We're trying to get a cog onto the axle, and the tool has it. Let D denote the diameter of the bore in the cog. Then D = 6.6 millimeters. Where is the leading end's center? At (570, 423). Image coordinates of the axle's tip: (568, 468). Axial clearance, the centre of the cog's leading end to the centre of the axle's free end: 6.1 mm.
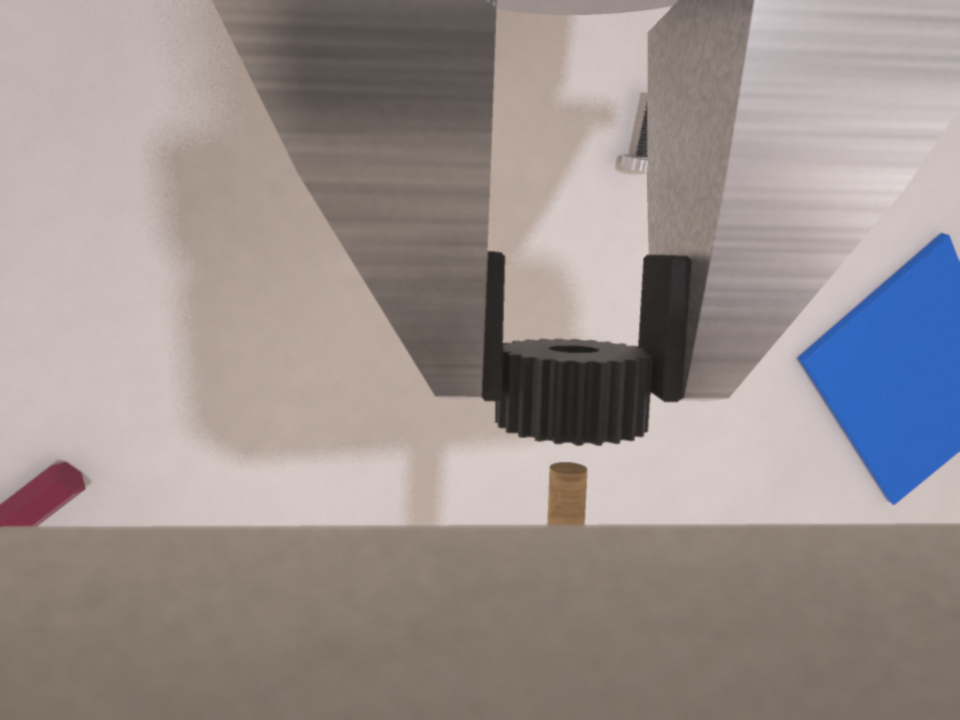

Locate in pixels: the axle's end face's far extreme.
(568, 462)
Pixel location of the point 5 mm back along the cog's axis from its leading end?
(572, 386)
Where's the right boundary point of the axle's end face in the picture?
(587, 469)
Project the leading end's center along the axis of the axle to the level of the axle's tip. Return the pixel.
(568, 468)
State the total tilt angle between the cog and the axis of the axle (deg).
0°
